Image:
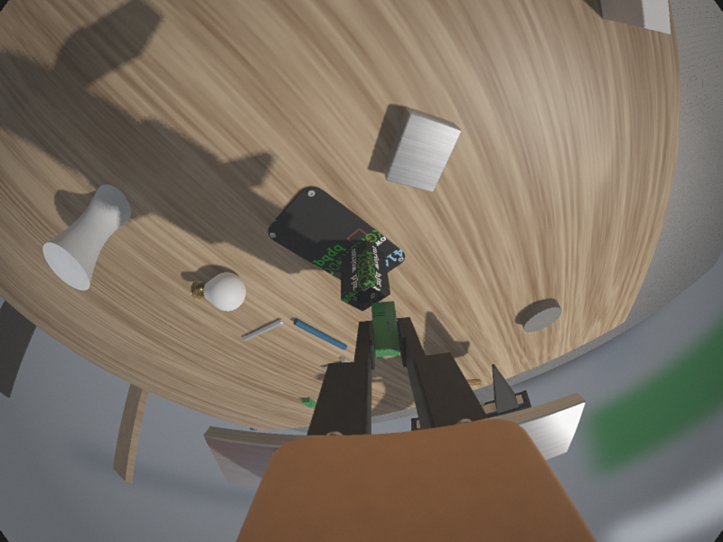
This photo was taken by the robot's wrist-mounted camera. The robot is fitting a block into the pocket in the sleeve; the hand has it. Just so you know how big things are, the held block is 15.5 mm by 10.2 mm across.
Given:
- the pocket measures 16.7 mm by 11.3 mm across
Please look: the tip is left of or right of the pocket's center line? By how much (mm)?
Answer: 10.9 mm right
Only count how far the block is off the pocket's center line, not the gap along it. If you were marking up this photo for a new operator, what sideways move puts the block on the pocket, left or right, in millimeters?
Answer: Left, 10.9 mm
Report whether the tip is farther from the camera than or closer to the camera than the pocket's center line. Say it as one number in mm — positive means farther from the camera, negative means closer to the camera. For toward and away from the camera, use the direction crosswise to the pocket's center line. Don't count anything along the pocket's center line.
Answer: 11.2
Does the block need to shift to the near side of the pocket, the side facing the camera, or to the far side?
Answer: near
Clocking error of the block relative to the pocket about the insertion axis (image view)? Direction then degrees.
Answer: CW 40 deg
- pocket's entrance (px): [365, 296]
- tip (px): [382, 305]
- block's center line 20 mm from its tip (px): [385, 331]
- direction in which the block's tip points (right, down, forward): [-0.03, -0.75, 0.66]
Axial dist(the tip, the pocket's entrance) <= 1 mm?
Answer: yes
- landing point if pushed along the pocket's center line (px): [382, 305]
